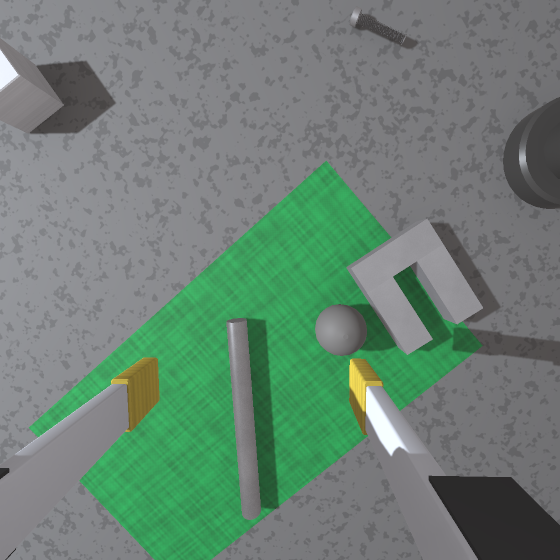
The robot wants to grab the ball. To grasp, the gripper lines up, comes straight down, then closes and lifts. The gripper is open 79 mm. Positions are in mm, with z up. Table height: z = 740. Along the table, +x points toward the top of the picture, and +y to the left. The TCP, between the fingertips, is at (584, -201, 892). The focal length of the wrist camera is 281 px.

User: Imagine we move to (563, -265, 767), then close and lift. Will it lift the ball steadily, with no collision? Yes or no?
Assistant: Yes

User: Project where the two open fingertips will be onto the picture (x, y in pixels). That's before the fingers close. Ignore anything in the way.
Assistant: (299, 341) and (392, 341)

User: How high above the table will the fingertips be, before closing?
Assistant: 27 mm
